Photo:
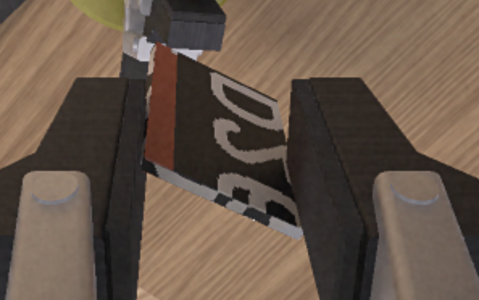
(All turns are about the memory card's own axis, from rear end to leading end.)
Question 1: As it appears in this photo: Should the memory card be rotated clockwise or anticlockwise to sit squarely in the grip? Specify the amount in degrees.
29 degrees anticlockwise

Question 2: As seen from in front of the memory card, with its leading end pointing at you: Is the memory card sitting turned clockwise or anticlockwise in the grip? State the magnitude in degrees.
29 degrees anticlockwise

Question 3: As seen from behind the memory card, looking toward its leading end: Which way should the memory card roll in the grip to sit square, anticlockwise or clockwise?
Anticlockwise
